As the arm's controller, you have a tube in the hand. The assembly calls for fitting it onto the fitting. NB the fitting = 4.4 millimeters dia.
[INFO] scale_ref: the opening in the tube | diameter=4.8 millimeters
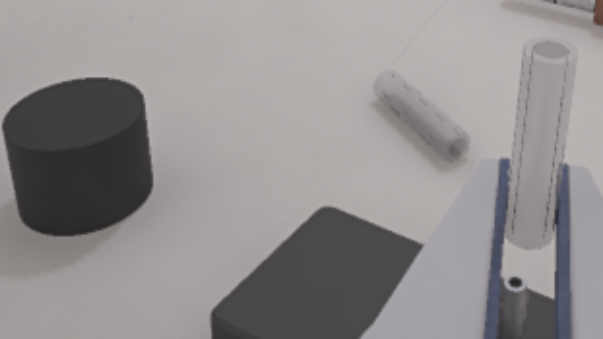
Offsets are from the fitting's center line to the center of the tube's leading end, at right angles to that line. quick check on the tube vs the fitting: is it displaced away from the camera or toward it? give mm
toward the camera, 1.4 mm

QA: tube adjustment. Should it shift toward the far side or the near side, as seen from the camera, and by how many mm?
Far side, 1.4 mm

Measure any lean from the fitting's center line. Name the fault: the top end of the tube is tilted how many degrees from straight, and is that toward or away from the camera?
2 degrees away from the camera

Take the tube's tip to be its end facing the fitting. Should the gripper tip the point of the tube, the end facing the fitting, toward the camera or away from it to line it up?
Away from it

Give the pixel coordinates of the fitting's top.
[515, 282]

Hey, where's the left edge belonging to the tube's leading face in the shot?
[503, 230]

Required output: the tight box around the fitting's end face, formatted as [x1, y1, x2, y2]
[504, 273, 526, 291]

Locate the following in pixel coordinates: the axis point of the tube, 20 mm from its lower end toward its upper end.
[542, 115]

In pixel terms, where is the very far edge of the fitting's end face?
[516, 274]

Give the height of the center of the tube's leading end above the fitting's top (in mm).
11.0 mm

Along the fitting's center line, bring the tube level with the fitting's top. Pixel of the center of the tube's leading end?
[522, 290]
